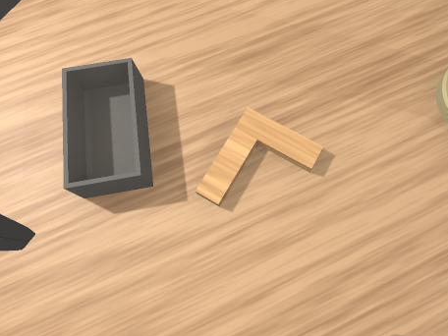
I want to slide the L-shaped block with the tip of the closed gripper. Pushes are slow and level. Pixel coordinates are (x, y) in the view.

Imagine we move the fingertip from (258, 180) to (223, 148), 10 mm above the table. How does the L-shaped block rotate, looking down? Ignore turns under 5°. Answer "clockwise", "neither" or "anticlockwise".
clockwise
